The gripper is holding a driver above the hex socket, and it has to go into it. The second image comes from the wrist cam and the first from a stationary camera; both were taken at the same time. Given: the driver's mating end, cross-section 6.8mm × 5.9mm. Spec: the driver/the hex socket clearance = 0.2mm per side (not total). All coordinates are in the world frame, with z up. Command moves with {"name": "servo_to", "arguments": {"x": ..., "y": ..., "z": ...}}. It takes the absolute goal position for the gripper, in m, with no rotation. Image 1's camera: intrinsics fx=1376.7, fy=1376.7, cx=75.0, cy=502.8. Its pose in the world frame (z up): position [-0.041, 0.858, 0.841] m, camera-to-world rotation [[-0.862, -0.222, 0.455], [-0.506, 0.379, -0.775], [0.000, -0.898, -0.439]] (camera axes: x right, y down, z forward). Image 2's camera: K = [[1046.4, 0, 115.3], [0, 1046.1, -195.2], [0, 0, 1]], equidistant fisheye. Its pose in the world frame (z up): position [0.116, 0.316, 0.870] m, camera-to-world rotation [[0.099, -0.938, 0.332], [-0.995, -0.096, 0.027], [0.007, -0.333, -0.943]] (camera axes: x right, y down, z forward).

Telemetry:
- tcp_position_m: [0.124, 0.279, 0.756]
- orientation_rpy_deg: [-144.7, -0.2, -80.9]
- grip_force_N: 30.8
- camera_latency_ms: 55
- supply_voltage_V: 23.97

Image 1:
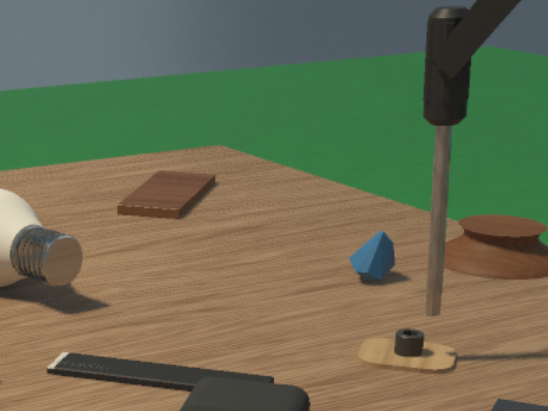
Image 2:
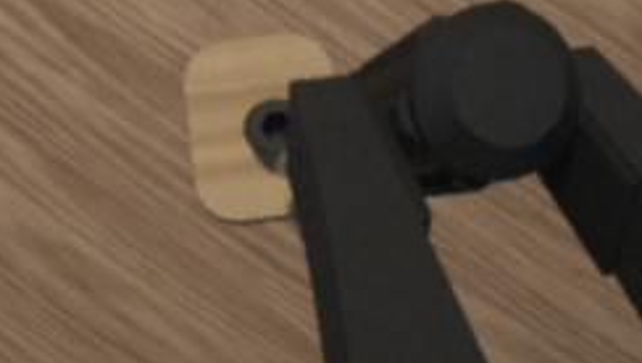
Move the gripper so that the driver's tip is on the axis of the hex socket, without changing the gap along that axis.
{"name": "servo_to", "arguments": {"x": 0.132, "y": 0.281, "z": 0.756}}

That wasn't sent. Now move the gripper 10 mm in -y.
{"name": "servo_to", "arguments": {"x": 0.124, "y": 0.269, "z": 0.756}}
